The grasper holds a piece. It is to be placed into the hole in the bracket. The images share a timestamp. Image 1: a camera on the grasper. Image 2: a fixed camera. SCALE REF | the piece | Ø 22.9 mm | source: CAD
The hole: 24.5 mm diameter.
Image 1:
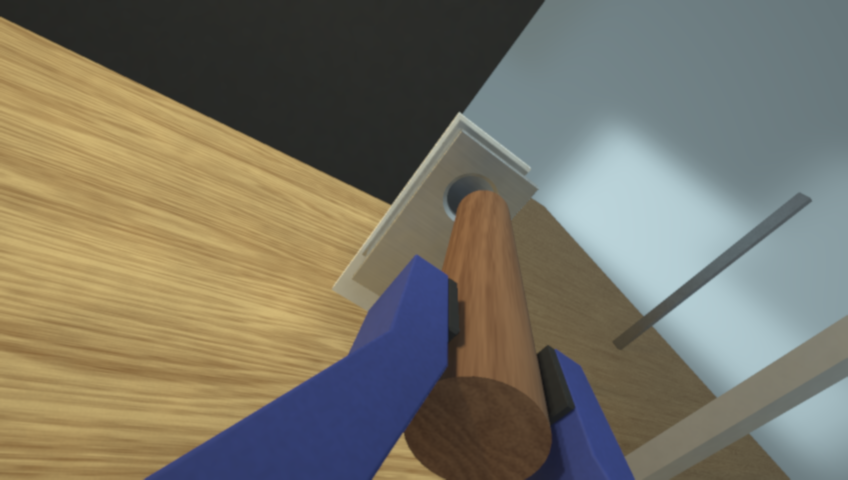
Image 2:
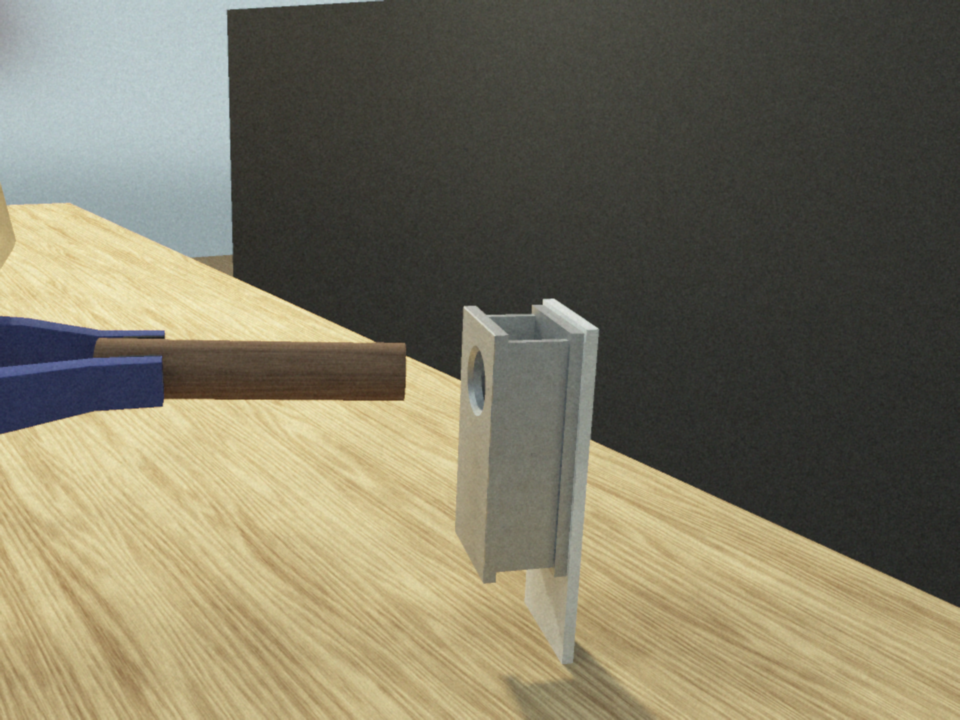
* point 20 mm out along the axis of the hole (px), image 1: [472, 215]

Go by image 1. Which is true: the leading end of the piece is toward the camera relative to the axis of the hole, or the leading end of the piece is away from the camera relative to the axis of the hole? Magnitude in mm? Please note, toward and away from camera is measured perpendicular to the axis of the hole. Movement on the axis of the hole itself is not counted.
3 mm toward

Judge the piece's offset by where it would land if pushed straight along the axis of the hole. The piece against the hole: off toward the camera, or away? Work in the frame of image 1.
toward the camera
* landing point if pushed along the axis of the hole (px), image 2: [477, 369]

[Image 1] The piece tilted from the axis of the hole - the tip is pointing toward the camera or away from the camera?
away

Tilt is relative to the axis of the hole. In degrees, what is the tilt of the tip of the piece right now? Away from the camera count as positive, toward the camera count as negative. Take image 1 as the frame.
+6°
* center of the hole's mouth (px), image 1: [470, 200]
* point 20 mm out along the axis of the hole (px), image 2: [427, 382]
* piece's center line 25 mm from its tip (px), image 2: [340, 371]

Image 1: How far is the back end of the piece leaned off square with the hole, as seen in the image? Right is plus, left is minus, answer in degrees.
-4°

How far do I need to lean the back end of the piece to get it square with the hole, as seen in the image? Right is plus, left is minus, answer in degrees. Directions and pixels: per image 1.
4°
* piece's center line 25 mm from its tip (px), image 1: [482, 235]
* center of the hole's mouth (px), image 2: [476, 380]
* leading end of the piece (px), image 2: [404, 372]
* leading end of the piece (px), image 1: [482, 216]
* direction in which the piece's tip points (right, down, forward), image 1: [0.15, -0.36, 0.92]
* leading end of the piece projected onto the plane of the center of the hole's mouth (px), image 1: [478, 193]

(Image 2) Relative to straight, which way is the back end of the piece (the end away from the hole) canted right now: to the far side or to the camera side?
Far side

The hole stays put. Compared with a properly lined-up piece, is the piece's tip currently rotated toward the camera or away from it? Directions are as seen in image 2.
The tip is rotated 7° toward the camera.
